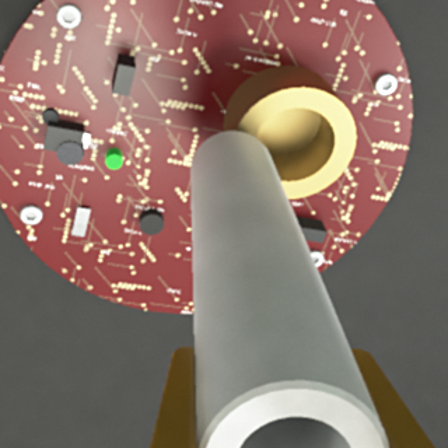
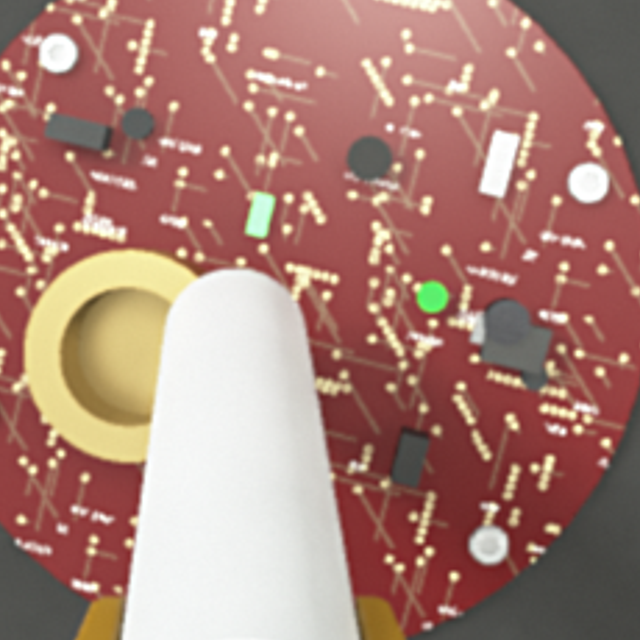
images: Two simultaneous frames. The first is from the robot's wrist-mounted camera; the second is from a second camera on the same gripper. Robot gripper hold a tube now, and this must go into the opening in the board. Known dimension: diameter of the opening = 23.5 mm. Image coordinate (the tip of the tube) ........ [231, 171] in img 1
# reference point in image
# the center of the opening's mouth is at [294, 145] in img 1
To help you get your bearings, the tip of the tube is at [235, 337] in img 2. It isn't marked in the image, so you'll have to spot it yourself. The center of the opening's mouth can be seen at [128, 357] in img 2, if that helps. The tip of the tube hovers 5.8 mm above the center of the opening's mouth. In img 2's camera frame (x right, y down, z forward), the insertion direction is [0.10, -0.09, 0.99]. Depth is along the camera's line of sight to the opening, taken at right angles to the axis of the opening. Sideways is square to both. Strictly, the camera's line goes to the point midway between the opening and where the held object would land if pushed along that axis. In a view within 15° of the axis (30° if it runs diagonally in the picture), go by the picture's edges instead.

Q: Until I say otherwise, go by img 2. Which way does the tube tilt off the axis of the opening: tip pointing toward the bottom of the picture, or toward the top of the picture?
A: Up
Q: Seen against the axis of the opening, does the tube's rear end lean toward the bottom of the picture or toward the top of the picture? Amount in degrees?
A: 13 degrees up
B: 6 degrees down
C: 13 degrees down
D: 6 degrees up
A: C
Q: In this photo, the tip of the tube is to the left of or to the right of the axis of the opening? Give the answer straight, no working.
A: Right
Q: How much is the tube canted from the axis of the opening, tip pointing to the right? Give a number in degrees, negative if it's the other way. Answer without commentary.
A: -6
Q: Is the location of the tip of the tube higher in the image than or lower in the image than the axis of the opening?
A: Higher
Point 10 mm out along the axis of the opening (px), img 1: [303, 163]
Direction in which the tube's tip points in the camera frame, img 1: [0.00, -0.26, 0.96]
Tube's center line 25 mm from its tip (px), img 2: [236, 390]
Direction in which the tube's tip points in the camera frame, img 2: [0.00, -0.31, 0.95]
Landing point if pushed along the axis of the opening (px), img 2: [238, 334]
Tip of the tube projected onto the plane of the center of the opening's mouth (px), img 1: [228, 160]
